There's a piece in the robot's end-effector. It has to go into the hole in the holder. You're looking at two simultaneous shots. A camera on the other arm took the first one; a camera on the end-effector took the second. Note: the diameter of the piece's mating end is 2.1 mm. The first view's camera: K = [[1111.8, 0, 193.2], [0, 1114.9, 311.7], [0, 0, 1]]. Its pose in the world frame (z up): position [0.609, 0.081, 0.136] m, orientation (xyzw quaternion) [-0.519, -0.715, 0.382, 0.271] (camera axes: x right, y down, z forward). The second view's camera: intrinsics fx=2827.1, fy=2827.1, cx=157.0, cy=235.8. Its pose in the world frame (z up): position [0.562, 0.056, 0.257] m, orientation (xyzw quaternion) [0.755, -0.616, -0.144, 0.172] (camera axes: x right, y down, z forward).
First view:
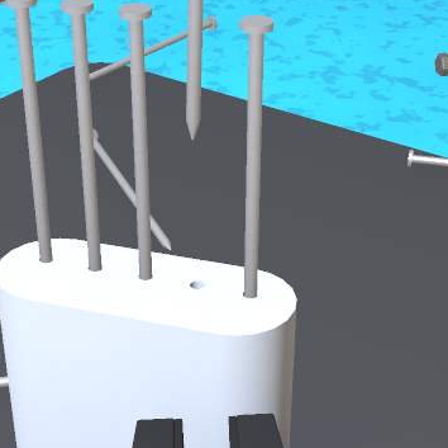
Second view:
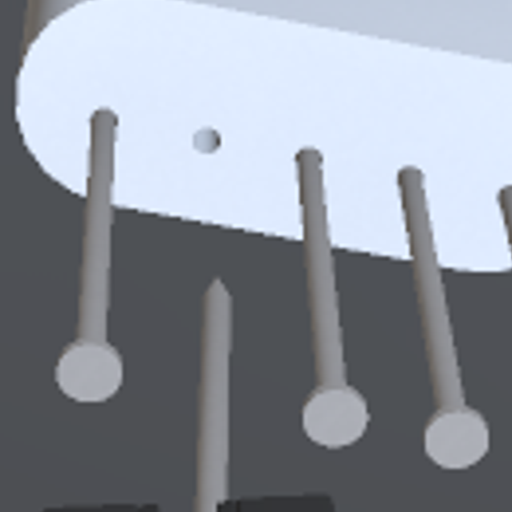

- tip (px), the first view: [192, 139]
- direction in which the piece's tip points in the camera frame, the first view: [-0.02, 0.85, 0.53]
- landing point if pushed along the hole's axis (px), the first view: [194, 283]
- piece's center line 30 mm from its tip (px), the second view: [211, 500]
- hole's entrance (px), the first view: [197, 285]
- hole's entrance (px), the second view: [206, 140]
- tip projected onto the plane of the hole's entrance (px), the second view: [213, 145]
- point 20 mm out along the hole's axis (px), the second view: [209, 245]
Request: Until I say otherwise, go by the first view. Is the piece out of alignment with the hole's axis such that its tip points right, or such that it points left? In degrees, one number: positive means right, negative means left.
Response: -2
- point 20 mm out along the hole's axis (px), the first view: [196, 171]
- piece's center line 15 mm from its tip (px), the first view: [195, 39]
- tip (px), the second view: [217, 279]
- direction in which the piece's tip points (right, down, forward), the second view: [0.03, -0.48, 0.88]
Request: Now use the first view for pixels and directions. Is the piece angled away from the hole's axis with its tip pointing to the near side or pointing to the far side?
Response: near side
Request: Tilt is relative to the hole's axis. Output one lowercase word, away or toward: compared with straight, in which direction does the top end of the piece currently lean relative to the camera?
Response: away
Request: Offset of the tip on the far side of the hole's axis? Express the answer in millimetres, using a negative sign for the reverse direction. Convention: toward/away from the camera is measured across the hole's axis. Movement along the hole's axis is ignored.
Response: 0.5
